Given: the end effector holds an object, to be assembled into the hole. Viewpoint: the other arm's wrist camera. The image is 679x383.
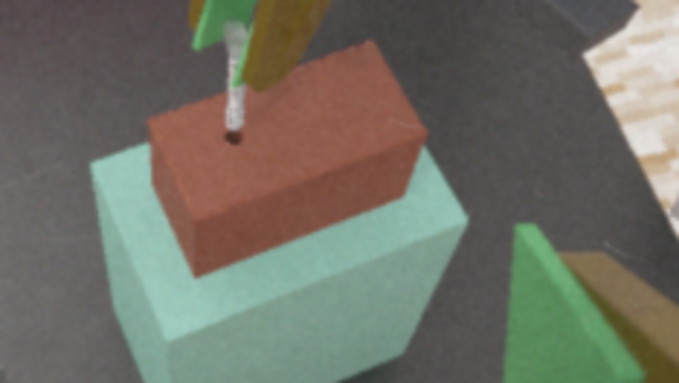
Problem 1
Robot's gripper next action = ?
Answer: It's lined up and straight, so push it straight in.

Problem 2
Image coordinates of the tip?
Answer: [234, 123]

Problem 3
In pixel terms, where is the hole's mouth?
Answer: [233, 136]

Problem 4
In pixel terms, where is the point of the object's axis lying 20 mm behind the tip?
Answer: [237, 77]

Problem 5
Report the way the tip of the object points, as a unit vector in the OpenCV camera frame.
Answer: [-0.04, 0.48, 0.88]

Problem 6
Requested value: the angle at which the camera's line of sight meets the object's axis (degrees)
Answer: 31

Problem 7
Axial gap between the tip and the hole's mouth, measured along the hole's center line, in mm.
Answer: 6.4 mm

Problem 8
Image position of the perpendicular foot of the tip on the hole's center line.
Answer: [234, 123]

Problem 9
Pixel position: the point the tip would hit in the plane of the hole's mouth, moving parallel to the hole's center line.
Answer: [233, 136]

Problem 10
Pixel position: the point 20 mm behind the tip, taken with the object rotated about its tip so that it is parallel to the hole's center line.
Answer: [237, 77]
